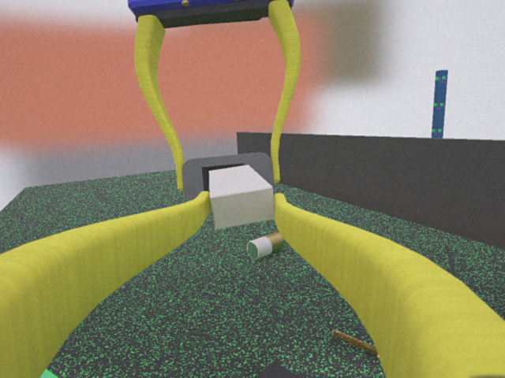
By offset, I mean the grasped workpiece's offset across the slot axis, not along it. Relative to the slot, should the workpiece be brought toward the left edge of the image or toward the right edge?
It should be brought toward the left edge.
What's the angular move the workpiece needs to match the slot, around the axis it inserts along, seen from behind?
3 degrees clockwise
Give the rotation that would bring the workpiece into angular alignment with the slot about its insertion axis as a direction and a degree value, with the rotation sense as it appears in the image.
clockwise 3 deg
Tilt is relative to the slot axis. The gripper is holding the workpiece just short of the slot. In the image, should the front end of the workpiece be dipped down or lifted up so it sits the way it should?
down
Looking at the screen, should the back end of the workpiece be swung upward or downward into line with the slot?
upward
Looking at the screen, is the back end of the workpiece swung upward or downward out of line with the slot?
downward
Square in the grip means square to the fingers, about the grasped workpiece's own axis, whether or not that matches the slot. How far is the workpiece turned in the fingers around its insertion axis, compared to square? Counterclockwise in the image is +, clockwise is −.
9°
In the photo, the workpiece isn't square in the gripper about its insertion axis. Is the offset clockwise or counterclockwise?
Counterclockwise
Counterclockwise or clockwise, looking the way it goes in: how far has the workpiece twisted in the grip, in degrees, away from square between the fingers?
counterclockwise, 9 degrees
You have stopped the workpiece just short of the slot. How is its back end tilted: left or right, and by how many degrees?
Right, 10°
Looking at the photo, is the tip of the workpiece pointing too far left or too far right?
It's pointing too far left.
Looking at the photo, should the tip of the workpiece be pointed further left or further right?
It should be pointed further right.
